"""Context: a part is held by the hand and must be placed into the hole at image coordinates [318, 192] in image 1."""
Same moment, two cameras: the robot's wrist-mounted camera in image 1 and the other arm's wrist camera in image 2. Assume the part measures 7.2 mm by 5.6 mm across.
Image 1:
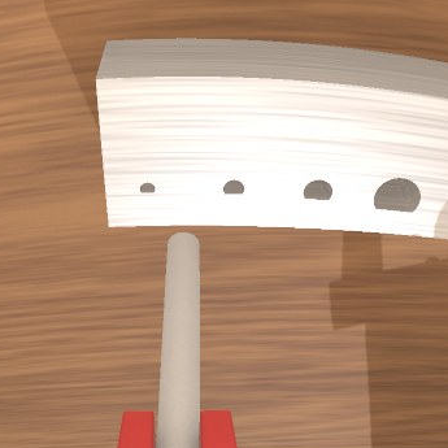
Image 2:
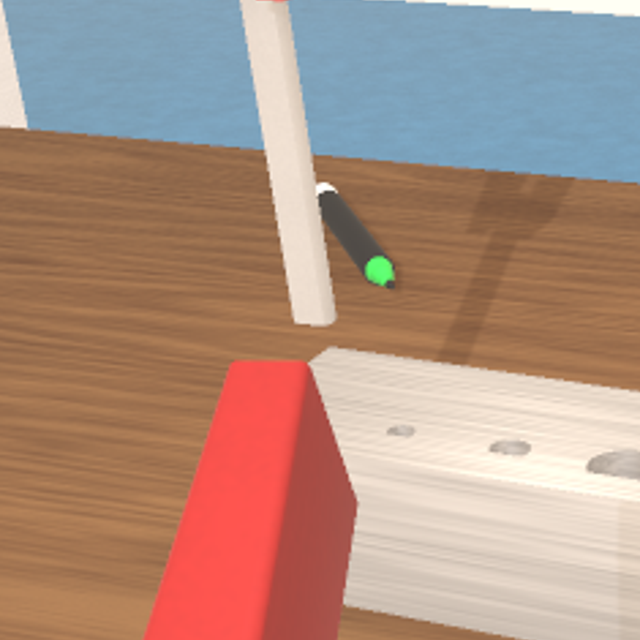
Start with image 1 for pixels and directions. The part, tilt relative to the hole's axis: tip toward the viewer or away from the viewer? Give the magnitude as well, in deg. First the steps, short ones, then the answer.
Tip at (183, 244)
50 mm back along its center line: (178, 416)
If it were straight, that would be at (189, 415)
The difference has a component of 0.2 px away from the viewer
At about 3.77 px/mm, that's 0.2 / 3.77 = 0.1 mm
Its back end leans asin(0.1 / 50) = 0° that way
Answer: 0°
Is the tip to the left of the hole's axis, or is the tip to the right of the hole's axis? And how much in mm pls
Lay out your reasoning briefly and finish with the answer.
Tip at (183, 244), hole at (318, 192)
Gap along the axis ≈ 20.7 mm
Pushed straight in, it lands at (181, 198)
Its miss has a component of 135.2 px to the left
Scale that way ≈ 3.98 px/mm
Offset = 135.2 / 3.98 = 34.0 mm
Answer: Left, 34.0 mm
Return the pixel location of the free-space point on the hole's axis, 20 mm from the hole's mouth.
(333, 236)
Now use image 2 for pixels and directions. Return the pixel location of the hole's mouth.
(509, 449)
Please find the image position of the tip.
(315, 320)
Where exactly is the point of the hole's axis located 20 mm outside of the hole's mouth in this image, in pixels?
(503, 343)
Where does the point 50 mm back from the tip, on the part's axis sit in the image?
(267, 23)
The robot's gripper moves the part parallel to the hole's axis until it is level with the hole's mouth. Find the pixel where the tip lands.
(328, 428)
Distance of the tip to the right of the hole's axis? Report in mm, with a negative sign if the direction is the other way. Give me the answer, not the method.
-31.3
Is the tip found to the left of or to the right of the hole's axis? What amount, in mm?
Left, 31.3 mm
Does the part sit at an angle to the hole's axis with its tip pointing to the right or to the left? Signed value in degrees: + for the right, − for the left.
+2
